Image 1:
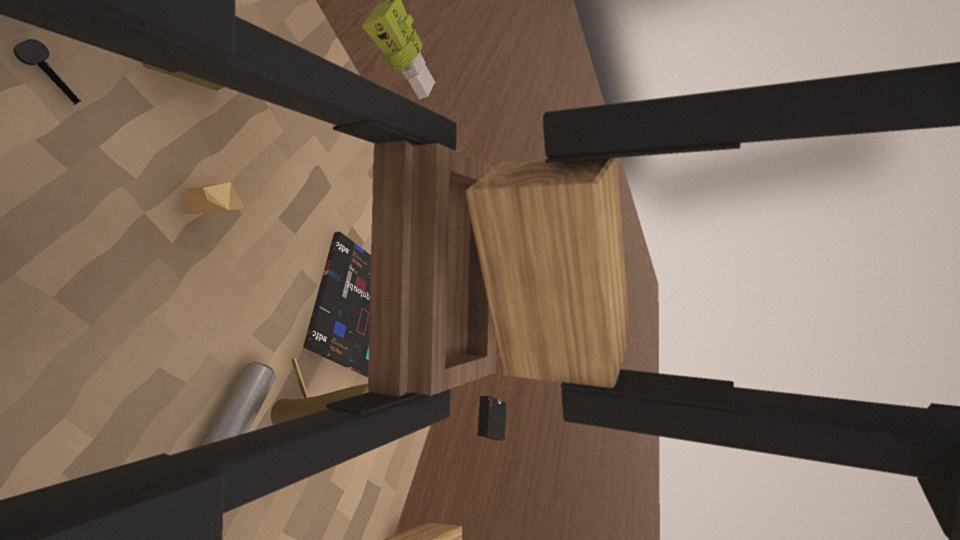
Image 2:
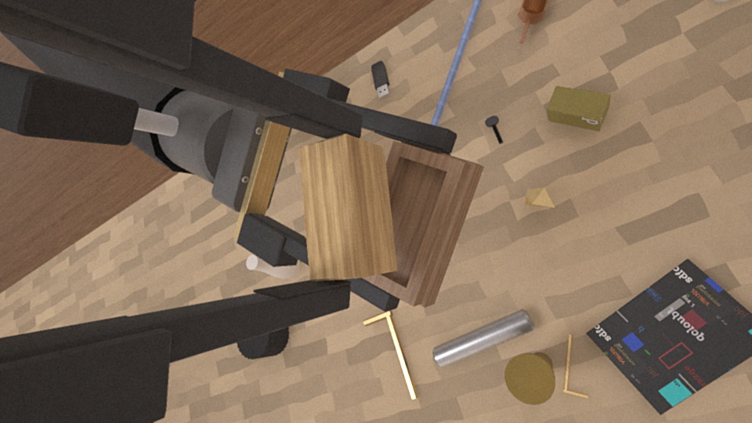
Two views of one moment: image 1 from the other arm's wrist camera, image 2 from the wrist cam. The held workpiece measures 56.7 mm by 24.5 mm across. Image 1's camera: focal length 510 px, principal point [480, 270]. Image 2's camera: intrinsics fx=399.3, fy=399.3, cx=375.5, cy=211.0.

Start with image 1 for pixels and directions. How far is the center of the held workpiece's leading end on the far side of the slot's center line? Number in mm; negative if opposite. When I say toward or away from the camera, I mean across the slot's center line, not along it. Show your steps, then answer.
Image 1: leading end at [501, 269], slot at [470, 270]
Image 2: leading end at [368, 211], slot at [402, 221]
Let g be the gap along the axis, d the offset away from image 1's camera, and s the offset downward in image 1
s ≈ -0.3 mm
In image 1 it looks 9.0 mm out along the axis: 0.87 g + 0.5 d = 9.0
In image 2 it looks 16.3 mm out along the axis: 0.48 g - 0.84 d + 0.26 s = 16.3
Solving: g = 16.2 mm, d = -10.2 mm
Answer: -10.2

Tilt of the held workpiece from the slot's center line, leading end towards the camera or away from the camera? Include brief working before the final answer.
Leading end at [501, 269]
30 mm back along its center line: [605, 272]
If it were straight, that would be at [604, 272]
The difference has a component of 1.2 px away from the camera
At about 1.01 px/mm, that's 1.2 / 1.01 = 1.2 mm
Its back end leans asin(1.2 / 30) = 2° that way, so its leading end points towards the camera
Answer: Towards

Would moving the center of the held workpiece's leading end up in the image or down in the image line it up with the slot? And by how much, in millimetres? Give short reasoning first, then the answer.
Leading end at [501, 269], slot at [470, 270]
Gap along the axis ≈ 16.2 mm
Pushed straight in, it lands at [453, 268]
Its miss has a component of 1.1 px up in the image
Scale that way ≈ 3.2 px/mm
Offset = 1.1 / 3.2 = 0.3 mm
Answer: Down, 0.3 mm

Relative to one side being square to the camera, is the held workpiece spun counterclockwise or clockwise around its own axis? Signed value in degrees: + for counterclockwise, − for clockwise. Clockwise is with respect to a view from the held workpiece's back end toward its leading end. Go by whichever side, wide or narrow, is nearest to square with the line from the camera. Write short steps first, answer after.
Across its leading end, its midline runs from [483, 177] to [516, 348]
Square to the camera, that would run from [503, 174] to [498, 365]
So it's rolled about 28° counterclockwise
Answer: 28

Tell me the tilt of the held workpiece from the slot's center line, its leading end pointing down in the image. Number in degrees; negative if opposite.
0

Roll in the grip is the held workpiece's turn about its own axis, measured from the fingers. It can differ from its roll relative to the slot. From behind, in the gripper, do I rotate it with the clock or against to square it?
with

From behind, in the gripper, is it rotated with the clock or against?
against

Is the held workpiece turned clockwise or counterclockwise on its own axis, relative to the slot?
Counterclockwise

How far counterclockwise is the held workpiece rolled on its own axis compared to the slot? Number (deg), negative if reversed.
28
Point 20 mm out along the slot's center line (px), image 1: [527, 271]
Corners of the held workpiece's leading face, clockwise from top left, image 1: [465, 192], [499, 164], [528, 328], [502, 371]
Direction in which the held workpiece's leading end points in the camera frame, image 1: [-0.90, -0.02, 0.44]
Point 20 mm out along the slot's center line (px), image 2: [381, 219]
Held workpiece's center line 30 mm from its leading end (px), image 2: [330, 209]
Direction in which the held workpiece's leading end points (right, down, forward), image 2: [0.51, 0.04, 0.86]
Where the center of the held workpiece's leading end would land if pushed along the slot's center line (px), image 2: [386, 213]
